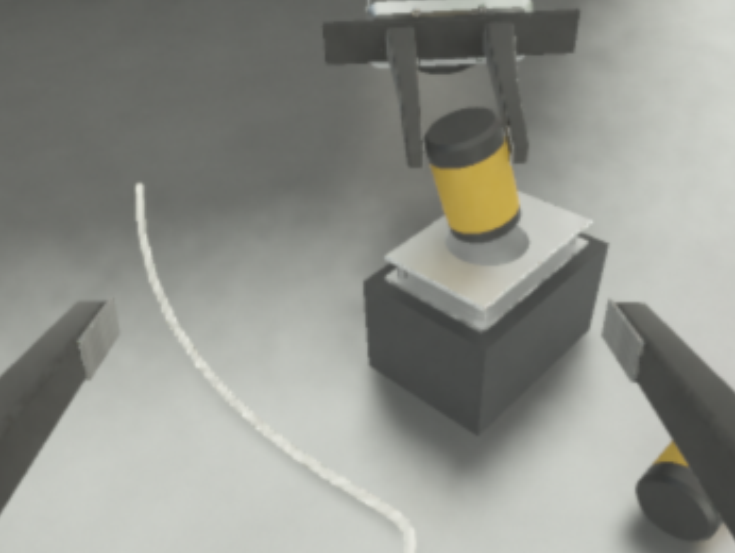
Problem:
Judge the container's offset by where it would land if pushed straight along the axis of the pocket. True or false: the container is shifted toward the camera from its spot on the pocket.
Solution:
False
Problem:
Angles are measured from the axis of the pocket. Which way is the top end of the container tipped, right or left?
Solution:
It's tipped left.
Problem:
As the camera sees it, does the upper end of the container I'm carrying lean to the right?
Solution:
No
